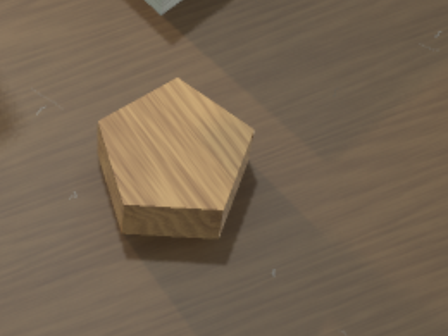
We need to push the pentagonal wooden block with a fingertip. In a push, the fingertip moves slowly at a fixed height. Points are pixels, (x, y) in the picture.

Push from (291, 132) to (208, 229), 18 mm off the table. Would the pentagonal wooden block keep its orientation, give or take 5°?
No
